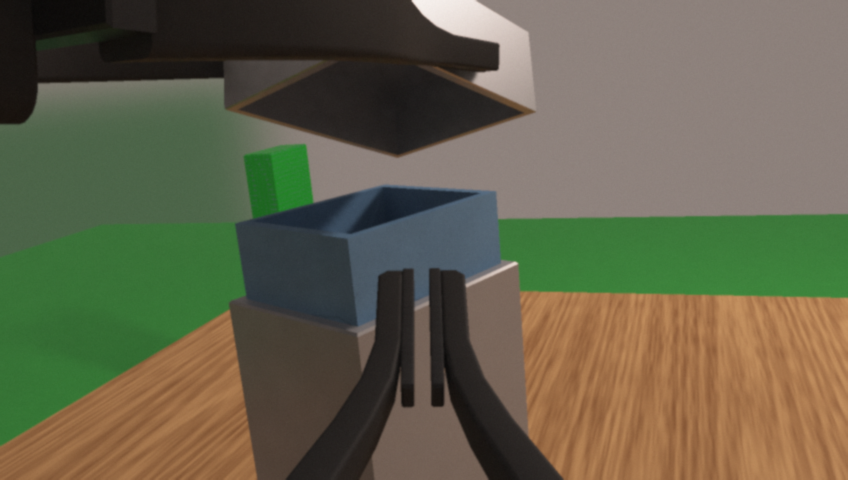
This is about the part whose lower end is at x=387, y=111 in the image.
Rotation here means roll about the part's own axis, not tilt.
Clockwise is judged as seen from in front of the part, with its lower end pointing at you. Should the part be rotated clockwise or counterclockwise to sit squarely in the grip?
clockwise
